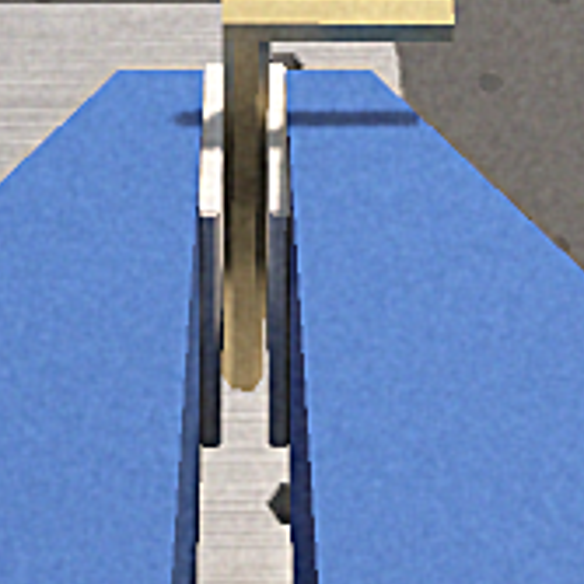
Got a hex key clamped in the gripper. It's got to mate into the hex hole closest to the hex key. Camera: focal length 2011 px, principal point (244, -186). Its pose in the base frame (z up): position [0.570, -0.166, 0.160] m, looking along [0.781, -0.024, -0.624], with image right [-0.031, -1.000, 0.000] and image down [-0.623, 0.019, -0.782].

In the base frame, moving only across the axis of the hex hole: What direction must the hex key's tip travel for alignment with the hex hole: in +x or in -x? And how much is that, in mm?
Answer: -x, 1.9 mm
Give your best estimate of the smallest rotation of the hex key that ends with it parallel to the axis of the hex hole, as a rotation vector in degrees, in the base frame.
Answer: [0, 0, 0]
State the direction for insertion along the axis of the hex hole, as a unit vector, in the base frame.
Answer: [0.00, 0.00, -1.00]
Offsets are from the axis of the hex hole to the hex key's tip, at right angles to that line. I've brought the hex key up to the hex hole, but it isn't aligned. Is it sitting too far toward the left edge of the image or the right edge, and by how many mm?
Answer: The left edge, 4.0 mm
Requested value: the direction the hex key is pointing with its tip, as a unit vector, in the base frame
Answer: [-0.01, 0.01, -1.00]
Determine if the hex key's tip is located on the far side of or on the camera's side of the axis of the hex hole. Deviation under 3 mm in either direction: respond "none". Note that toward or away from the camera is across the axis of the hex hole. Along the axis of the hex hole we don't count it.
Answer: none
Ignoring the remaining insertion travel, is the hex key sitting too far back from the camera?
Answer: Yes.
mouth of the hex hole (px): (292, 503)
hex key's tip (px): (243, 377)
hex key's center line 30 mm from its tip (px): (245, 100)
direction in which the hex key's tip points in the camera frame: [-0.01, 0.79, 0.62]
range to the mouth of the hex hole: 16.9 cm
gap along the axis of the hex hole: 14.0 mm
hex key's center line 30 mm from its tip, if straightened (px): (242, 103)
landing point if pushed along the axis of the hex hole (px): (243, 483)
